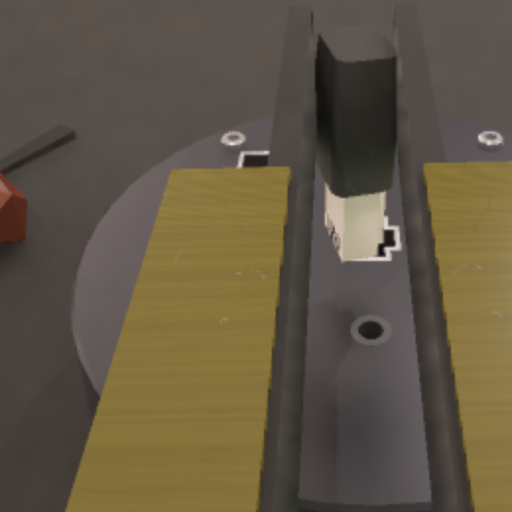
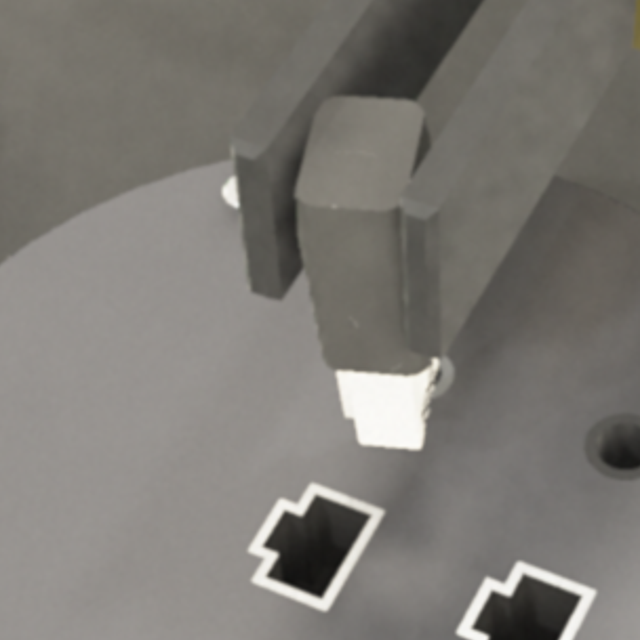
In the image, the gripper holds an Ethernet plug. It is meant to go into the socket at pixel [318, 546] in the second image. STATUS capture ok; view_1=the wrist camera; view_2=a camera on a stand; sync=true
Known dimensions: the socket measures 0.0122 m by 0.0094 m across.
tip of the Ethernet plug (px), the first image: [350, 240]
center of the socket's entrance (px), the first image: [367, 238]
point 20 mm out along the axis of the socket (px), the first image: [368, 158]
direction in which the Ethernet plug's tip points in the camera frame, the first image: [-0.03, 0.90, 0.44]
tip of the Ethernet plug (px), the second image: [399, 403]
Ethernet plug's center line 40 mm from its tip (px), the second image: [361, 157]
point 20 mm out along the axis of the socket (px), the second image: [302, 440]
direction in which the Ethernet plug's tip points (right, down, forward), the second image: [0.10, 0.59, 0.80]
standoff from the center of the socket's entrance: 10.9 mm
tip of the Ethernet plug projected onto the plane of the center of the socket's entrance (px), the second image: [404, 460]
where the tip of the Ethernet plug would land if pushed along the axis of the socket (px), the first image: [350, 285]

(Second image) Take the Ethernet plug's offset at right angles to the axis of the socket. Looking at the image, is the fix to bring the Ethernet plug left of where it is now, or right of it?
The fix is to bring it left.

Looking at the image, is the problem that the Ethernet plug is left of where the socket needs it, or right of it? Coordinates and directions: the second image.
It's right of it.

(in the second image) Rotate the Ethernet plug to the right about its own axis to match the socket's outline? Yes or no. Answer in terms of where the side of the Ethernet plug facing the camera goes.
no

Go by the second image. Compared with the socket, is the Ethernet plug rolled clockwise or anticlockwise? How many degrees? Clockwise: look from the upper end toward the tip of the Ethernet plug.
anticlockwise, 16 deg

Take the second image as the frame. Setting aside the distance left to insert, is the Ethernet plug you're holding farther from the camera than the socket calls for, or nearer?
Farther

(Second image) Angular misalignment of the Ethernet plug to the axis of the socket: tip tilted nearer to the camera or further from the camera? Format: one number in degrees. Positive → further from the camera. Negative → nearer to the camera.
0

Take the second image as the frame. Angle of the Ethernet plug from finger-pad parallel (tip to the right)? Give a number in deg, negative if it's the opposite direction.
3
